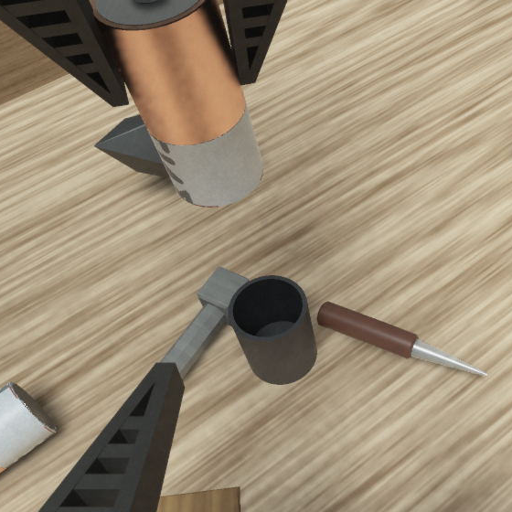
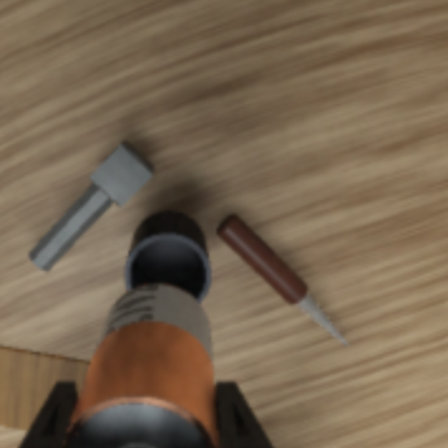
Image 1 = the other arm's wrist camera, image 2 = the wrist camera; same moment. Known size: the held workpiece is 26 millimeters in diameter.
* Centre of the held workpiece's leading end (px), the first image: (219, 174)
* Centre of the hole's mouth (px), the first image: (267, 307)
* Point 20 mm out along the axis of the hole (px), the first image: (257, 274)
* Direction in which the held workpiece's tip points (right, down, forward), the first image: [0.07, 0.49, 0.87]
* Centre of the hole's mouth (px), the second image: (167, 276)
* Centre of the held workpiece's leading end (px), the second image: (157, 334)
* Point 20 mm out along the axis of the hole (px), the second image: (166, 297)
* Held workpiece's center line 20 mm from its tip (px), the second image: (151, 374)
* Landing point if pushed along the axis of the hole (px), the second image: (162, 259)
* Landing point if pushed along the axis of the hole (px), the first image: (259, 295)
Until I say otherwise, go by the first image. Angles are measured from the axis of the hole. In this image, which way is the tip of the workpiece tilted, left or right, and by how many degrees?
Right, 2 degrees
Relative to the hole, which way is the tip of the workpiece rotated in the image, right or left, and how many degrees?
Right, 2 degrees
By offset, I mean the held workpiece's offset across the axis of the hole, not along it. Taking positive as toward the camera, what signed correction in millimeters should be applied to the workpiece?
+6 mm
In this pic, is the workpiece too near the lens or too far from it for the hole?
Too far
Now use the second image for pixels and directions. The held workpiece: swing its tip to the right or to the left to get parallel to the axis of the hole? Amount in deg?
2° left
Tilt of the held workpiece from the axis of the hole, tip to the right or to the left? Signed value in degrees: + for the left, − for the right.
-2
